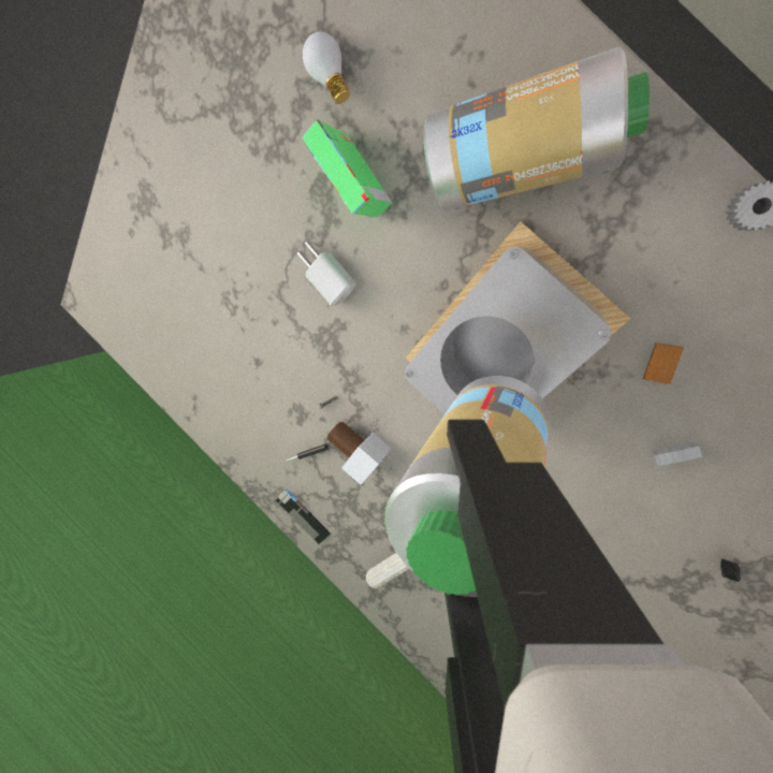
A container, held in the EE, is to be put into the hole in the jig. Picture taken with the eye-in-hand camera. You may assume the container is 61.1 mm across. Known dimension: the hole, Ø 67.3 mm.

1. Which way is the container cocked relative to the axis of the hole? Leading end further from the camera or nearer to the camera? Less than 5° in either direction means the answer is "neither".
neither

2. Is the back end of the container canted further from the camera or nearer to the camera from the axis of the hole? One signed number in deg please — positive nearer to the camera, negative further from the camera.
-3.4

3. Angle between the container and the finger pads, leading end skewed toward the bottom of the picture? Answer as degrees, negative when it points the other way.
-3.1

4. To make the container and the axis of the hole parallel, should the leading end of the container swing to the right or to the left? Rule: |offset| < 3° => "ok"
ok

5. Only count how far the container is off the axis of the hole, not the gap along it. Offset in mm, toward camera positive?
-17.7 mm

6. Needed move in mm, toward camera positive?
17.7 mm

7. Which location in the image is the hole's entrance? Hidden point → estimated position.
(485, 362)

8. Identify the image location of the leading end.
(499, 419)

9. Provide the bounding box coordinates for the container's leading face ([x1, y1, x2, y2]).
[456, 378, 546, 458]

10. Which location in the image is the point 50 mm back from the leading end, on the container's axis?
(484, 459)

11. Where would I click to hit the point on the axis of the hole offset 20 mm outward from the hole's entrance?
(480, 370)

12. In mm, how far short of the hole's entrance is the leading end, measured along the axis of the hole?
Hard to tell at this size: probably 32 to 63 mm. A closer look would help.

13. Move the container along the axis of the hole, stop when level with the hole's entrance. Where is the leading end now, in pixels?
(507, 397)
